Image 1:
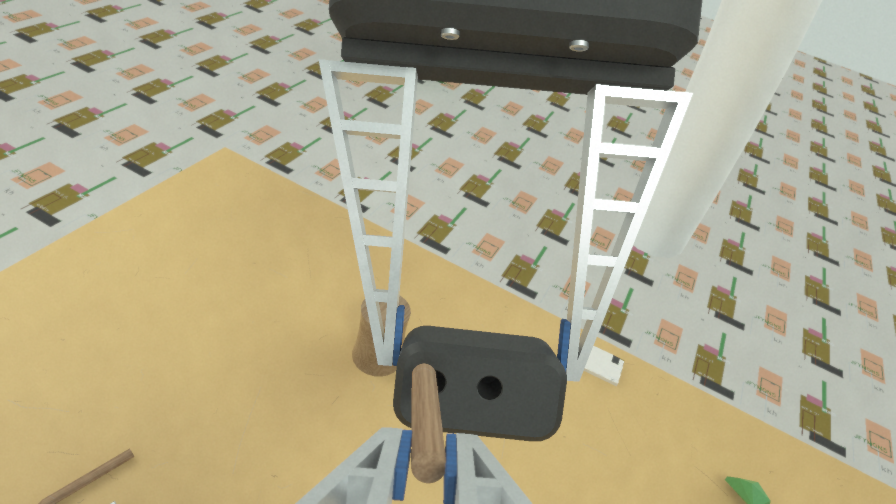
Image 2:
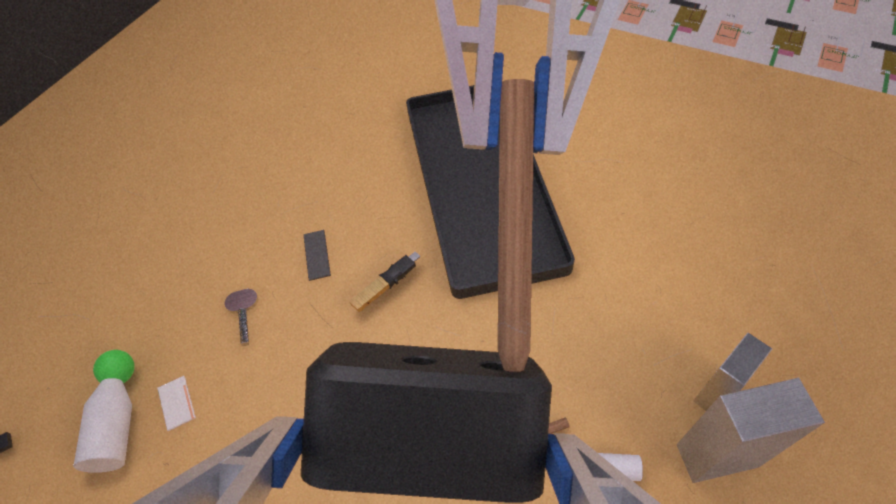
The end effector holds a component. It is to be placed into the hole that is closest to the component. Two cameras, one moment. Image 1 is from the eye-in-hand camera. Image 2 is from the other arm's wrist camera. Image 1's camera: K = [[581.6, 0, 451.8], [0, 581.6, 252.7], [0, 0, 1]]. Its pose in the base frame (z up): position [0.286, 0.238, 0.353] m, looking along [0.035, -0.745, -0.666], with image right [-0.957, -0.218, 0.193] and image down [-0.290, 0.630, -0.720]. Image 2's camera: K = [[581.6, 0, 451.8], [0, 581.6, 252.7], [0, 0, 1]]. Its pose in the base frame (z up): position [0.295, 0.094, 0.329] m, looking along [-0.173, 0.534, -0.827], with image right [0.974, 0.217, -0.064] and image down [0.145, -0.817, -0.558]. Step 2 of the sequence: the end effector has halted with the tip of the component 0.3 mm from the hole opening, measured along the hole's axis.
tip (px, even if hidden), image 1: [423, 370]
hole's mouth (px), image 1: [433, 382]
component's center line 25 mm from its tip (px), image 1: [425, 403]
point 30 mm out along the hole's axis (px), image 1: [429, 423]
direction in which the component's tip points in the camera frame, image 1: [-0.07, -0.11, 0.99]
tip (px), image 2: [513, 369]
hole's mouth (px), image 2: [496, 365]
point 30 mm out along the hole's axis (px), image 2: [508, 218]
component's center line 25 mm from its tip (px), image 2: [515, 243]
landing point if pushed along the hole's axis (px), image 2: [513, 370]
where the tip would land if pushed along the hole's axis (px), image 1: [423, 370]
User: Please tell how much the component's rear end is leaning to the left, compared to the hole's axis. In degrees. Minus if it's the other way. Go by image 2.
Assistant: 4
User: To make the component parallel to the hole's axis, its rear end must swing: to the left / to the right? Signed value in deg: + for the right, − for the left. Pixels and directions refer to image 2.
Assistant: 4
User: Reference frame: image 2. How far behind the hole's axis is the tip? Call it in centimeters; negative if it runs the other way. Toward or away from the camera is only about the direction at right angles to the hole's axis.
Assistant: -0.3
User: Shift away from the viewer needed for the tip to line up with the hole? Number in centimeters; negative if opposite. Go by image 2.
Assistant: 0.3
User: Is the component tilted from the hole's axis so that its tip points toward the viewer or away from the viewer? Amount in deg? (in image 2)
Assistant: 0°
